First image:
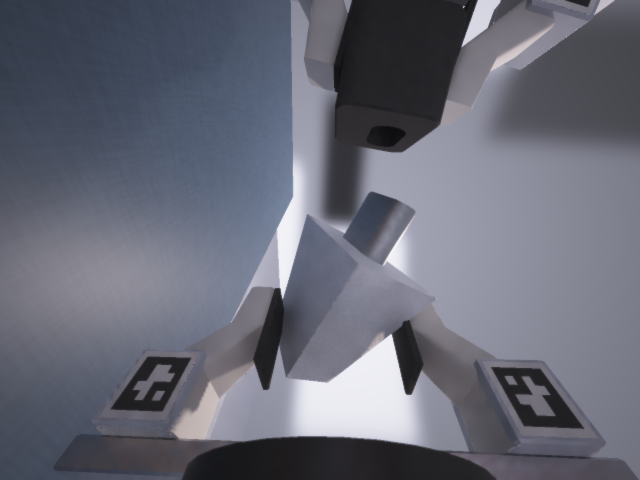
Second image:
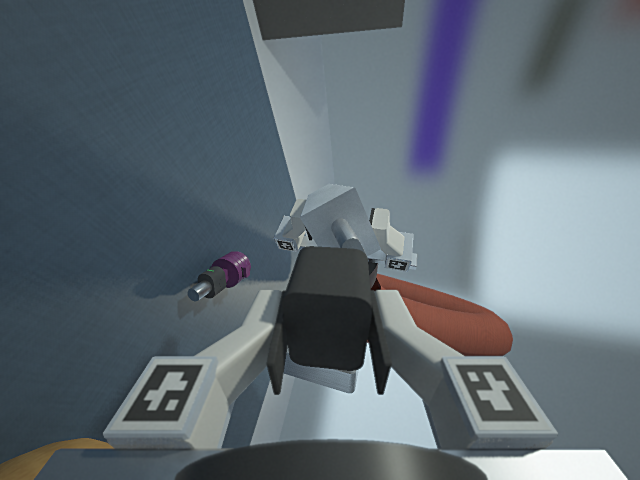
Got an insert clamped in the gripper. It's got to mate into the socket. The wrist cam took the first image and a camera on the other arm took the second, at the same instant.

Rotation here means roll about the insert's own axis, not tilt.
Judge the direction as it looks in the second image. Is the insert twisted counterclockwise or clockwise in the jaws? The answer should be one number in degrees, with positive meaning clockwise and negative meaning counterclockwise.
-26
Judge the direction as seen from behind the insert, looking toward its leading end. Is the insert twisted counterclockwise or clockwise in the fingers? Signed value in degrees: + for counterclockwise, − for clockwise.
-26
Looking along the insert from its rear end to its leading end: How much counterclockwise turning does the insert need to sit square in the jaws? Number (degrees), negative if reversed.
26
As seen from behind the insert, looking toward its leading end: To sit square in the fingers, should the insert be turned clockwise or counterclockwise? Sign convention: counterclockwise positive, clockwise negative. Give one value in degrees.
26
